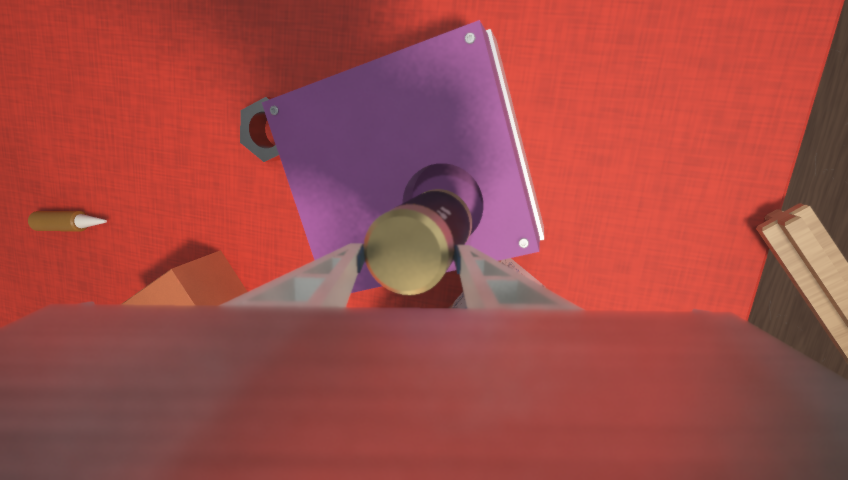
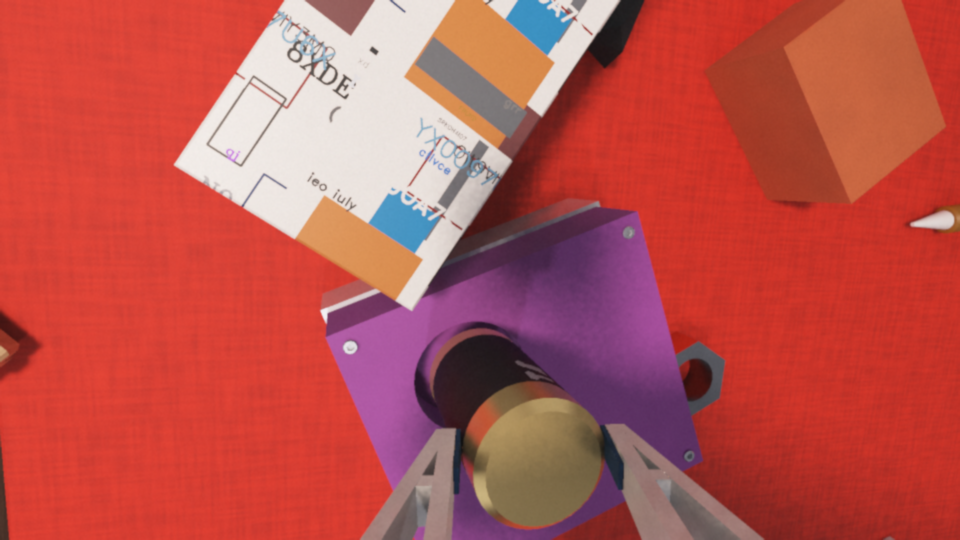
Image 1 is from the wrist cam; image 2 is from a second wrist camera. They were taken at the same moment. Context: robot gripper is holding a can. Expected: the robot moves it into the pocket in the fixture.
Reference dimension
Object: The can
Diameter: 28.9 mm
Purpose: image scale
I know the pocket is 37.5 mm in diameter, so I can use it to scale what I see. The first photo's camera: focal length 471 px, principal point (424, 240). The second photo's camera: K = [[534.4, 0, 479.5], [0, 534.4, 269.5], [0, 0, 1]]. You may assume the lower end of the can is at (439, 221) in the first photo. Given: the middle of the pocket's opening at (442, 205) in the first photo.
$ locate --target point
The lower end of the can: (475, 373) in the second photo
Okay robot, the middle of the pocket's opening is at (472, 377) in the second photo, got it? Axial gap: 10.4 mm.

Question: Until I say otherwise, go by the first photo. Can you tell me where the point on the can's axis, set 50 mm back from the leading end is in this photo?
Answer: (408, 249)
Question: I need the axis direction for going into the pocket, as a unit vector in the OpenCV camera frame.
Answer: [0.24, -0.22, 0.94]
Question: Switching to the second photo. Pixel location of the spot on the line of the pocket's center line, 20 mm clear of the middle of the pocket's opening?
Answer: (489, 402)
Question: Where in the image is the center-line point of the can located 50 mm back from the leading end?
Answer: (534, 455)
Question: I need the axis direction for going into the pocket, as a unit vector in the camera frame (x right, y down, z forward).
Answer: [-0.26, -0.16, 0.95]
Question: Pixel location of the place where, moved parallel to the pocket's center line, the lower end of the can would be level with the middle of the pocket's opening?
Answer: (467, 361)
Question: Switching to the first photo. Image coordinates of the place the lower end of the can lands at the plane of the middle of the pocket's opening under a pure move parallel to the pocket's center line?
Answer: (444, 217)
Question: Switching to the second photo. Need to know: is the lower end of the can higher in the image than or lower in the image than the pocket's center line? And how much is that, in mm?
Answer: Higher, 5.6 mm
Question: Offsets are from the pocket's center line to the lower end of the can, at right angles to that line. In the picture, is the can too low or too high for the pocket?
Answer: It's too high in the picture.
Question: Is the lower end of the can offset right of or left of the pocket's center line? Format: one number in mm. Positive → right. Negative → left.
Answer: -1.4
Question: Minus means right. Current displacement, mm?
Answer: 1.4 mm
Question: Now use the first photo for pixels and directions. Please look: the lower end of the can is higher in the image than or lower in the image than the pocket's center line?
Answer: Lower
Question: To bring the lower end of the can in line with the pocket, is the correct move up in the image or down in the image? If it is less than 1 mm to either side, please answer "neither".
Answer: Up
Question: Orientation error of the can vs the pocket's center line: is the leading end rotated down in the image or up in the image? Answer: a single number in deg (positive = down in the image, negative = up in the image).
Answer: 0
